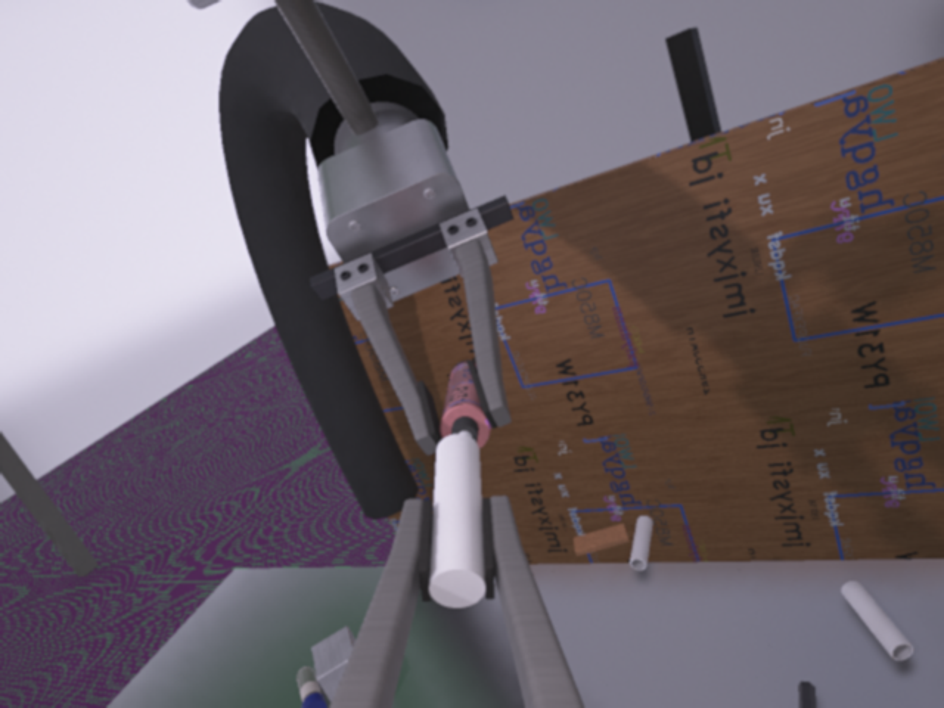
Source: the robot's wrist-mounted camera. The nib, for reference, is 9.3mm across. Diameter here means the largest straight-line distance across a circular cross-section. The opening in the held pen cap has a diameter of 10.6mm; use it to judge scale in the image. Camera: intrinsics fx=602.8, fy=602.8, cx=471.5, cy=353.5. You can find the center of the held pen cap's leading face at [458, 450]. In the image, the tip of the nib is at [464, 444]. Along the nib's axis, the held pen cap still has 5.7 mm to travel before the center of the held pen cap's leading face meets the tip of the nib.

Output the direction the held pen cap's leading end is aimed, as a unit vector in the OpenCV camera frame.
[-0.02, -0.48, 0.88]
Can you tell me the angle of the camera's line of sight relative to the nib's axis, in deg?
19
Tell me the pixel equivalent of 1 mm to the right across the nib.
3.2
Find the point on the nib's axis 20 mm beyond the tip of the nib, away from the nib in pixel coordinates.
[462, 467]
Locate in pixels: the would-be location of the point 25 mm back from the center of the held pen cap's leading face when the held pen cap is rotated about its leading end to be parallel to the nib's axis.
[455, 482]
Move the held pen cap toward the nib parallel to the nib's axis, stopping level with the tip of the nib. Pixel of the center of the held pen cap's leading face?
[458, 444]
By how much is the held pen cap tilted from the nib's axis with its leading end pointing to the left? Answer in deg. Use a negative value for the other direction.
3
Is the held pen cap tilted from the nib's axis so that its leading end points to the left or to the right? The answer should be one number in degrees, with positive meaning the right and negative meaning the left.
-3
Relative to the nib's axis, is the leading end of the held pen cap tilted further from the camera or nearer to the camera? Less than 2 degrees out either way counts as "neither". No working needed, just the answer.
nearer
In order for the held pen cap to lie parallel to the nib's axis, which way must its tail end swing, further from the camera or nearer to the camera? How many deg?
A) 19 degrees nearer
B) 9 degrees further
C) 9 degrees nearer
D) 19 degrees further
A
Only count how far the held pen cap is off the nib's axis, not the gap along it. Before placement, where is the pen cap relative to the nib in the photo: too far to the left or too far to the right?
It's too far to the left.
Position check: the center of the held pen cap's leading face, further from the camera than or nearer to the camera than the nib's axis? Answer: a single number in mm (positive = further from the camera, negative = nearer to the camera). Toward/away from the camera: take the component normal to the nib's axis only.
0
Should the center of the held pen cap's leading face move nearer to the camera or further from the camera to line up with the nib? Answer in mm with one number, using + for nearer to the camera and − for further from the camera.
0
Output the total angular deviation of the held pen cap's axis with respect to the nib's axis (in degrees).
19
